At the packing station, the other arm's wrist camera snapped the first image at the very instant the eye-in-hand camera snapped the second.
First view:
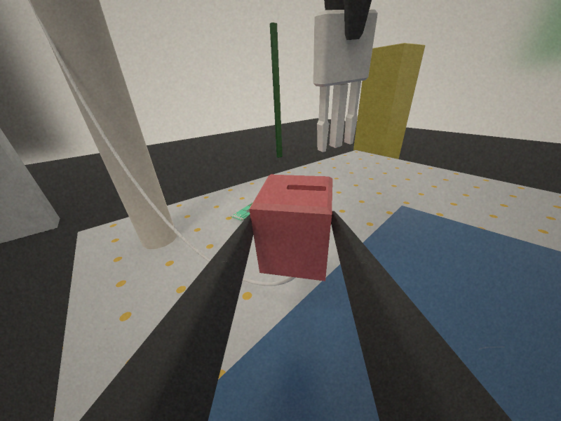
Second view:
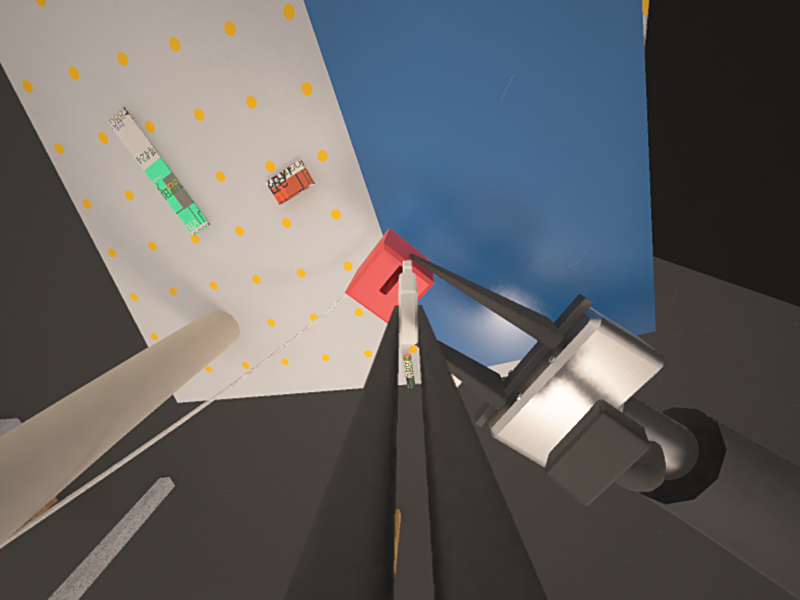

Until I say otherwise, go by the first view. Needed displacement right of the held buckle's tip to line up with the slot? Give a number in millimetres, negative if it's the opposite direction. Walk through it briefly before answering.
Leading end at [335, 146], slot at [306, 187]
Gap along the axis ≈ 23.8 mm
Pushed straight in, it lands at [331, 189]
Its miss has a component of 25.6 px right
Scale that way ≈ 1.82 px/mm
Offset = 25.6 / 1.82 = 14.1 mm
Answer: -14.1
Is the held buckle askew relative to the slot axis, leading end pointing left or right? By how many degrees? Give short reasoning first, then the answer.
Leading end at [335, 146]
30 mm back along its center line: [341, 72]
If it were straight, that would be at [342, 72]
The difference has a component of 0.3 px left
At about 2.54 px/mm, that's 0.3 / 2.54 = 0.1 mm
Its back end leans asin(0.1 / 30) = 0° that way
Answer: 0 degrees
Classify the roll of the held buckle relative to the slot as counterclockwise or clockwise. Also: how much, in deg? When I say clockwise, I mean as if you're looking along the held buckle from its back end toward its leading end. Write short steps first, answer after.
Across its leading end, its midline runs from [319, 150] to [350, 142]
Matched to the slot, that would run from [316, 146] to [355, 146]
So it's rolled about 40° counterclockwise
Answer: Counterclockwise, 40 degrees
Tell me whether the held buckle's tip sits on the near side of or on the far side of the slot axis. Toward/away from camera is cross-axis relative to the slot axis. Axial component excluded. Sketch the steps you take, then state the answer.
The first view: leading end at [335, 146], slot at [306, 187]
The second view: leading end at [407, 277], slot at [392, 280]
Let g be the gap along the axis, d the offset away from the first view's camera, and s the offset to the right in the first view
s ≈ 14.1 mm
In the first view it looks 19.9 mm out along the axis: 0.89 g + 0.46 d - 0.03 s = 19.9
In the second view it looks 7.5 mm across the axis (right is positive): -0.9 d + 0.43 s = 7.5
Solving: g = 23.7 mm, d = -1.6 mm
Answer: Near side
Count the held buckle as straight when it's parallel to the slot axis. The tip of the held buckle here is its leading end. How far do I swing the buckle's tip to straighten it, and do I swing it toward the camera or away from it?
2°, toward the camera
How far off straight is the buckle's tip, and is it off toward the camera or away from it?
2°, away from the camera
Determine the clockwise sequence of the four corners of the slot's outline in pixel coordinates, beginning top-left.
[287, 184], [326, 186], [325, 191], [286, 189]
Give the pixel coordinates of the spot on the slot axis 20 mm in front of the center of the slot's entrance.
[306, 152]
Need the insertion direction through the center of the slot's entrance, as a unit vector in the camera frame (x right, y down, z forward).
[0.06, 0.82, 0.57]
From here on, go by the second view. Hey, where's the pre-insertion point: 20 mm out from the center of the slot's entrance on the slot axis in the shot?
[390, 292]
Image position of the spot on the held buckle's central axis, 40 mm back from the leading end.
[408, 310]
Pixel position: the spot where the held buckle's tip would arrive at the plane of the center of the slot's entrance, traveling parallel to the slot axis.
[408, 264]
